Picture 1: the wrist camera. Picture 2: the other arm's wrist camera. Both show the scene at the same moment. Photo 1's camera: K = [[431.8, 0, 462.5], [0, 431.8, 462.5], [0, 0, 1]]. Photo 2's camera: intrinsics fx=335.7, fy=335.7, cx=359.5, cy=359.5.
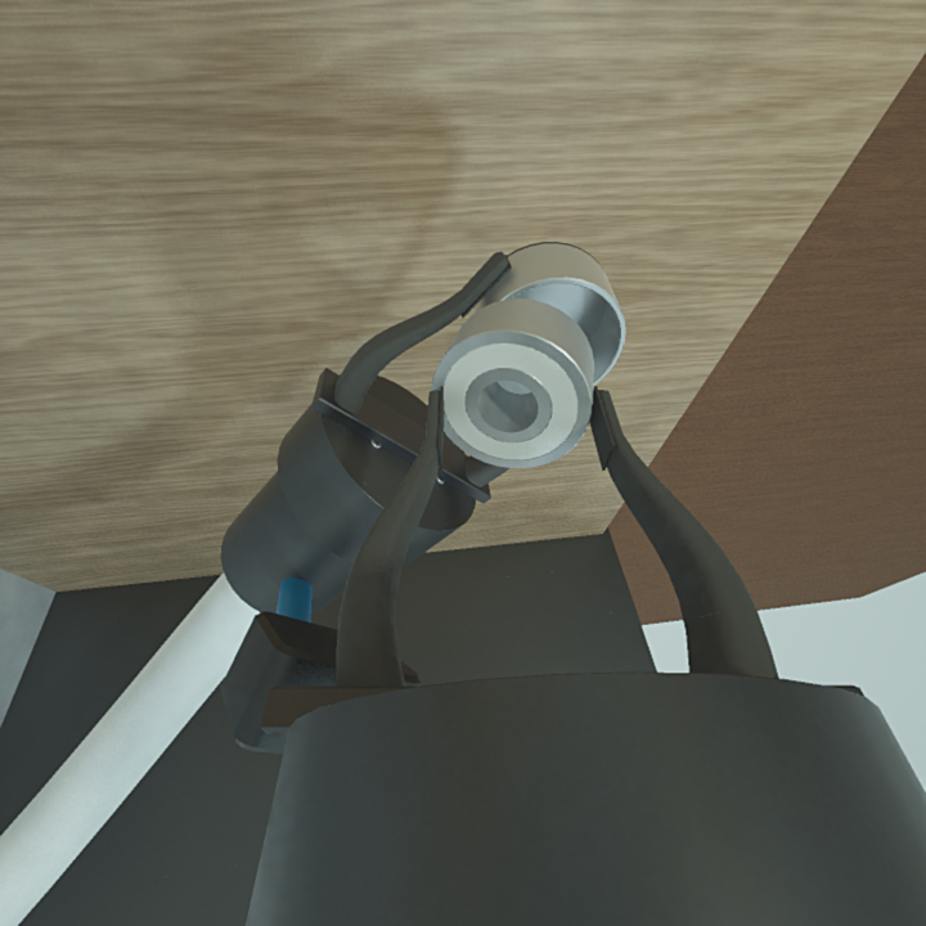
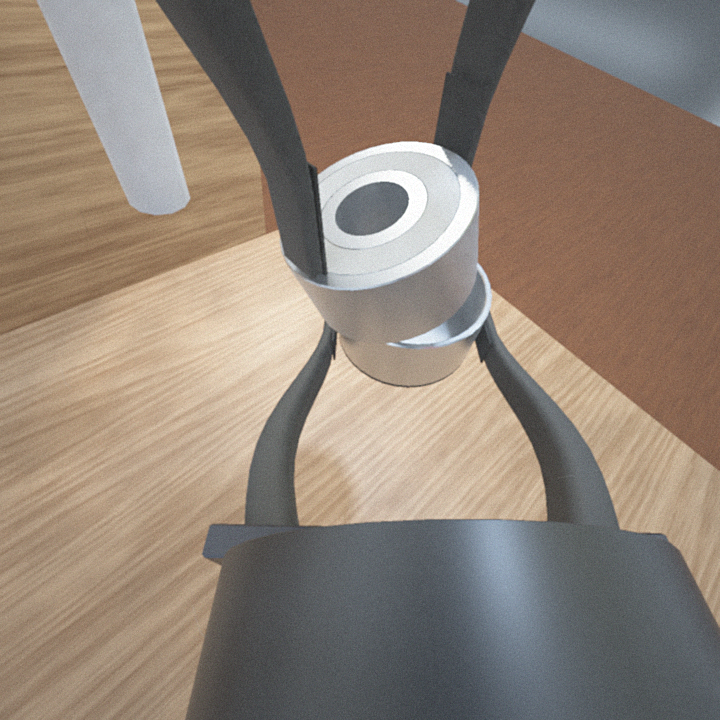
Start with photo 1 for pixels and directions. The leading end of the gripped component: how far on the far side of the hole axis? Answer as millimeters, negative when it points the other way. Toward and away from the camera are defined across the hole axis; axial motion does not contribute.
-3.2
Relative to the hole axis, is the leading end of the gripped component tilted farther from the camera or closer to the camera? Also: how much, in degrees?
12 degrees farther
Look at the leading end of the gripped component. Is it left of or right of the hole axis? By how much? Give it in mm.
10.3 mm left
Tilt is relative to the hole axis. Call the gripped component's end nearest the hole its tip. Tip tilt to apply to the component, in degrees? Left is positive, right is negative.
+12°
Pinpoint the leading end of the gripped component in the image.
(519, 370)
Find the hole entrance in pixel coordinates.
(549, 349)
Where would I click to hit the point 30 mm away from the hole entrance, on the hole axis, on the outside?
(562, 412)
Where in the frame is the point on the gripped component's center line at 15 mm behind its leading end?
(511, 395)
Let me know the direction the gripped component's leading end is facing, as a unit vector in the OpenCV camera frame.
[0.25, -0.64, 0.73]
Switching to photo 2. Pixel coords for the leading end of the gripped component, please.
(390, 272)
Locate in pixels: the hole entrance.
(412, 283)
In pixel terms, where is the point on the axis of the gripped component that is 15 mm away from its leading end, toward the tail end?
(377, 229)
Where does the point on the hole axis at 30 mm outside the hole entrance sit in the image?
(430, 192)
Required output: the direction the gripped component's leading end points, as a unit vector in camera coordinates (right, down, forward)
[0.28, 0.45, 0.85]
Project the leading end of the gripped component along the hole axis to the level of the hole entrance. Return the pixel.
(387, 300)
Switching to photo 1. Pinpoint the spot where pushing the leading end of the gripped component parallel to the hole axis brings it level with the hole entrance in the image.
(516, 348)
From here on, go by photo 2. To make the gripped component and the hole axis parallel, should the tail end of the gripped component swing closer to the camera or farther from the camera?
farther
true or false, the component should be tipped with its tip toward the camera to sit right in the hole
true
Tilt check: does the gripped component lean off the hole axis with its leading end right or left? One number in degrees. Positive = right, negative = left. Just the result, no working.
16
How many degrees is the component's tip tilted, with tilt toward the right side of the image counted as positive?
16°
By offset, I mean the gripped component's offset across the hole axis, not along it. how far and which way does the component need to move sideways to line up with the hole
6.8 mm right
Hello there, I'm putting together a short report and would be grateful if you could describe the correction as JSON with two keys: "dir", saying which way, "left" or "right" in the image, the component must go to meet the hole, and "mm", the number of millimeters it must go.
{"dir": "right", "mm": 6.8}
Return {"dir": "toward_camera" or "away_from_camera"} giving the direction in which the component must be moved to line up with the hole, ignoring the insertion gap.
{"dir": "away_from_camera"}
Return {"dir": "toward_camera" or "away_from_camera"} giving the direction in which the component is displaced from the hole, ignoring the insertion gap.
{"dir": "toward_camera"}
